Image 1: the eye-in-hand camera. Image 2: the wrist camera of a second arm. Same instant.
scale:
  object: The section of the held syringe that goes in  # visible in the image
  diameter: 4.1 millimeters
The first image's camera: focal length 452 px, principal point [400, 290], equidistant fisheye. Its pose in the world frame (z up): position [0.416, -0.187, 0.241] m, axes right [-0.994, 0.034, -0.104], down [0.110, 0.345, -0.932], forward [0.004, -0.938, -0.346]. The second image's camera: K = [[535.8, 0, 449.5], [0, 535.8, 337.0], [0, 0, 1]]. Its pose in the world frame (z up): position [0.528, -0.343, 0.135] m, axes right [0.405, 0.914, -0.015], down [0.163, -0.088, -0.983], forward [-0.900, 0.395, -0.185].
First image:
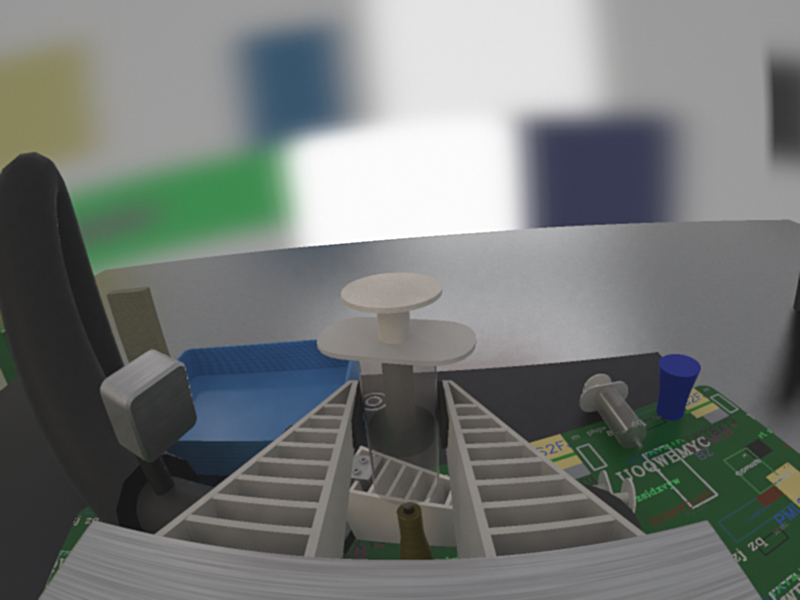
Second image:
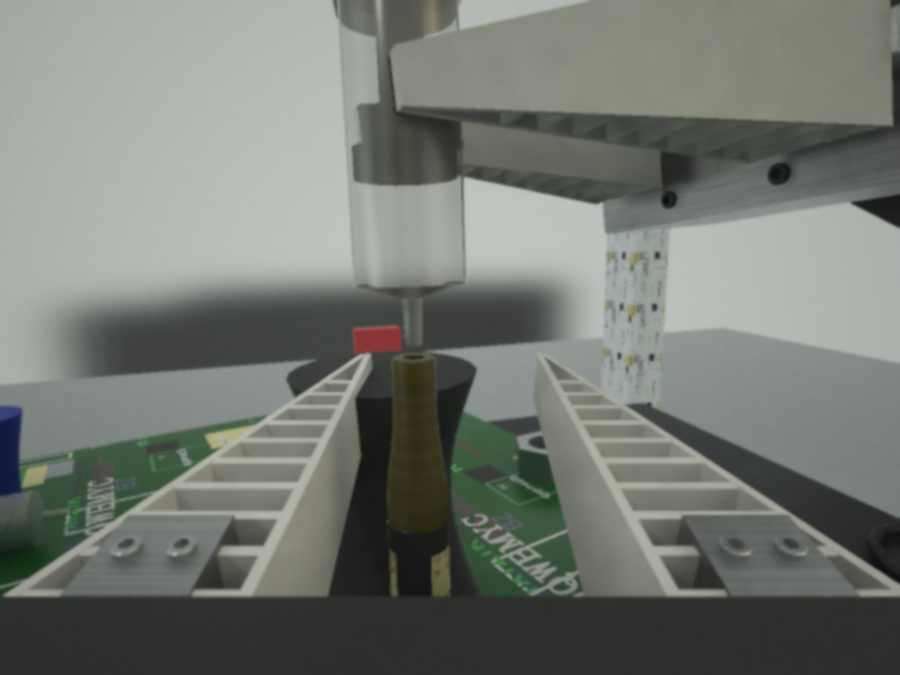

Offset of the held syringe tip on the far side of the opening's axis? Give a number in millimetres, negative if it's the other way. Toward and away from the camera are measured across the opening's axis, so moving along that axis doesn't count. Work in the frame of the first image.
0.0
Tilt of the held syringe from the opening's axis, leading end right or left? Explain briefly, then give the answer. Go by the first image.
Leading end at [408, 505]
50 mm back along its center line: [399, 398]
If it were straight, that would be at [393, 399]
The difference has a component of 6.5 px right
At about 3.19 px/mm, that's 6.5 / 3.19 = 2.0 mm
Its tail end leans asin(2.0 / 50) = 2° that way, so its leading end points left
Answer: left
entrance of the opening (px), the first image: [408, 510]
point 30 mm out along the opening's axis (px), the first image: [400, 452]
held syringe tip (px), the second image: [413, 345]
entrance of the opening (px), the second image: [413, 357]
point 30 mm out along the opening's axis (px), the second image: [409, 214]
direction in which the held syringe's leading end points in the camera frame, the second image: [0.03, 0.99, 0.15]
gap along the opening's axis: 2.6 mm
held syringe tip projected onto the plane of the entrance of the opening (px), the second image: [413, 357]
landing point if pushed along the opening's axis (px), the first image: [409, 510]
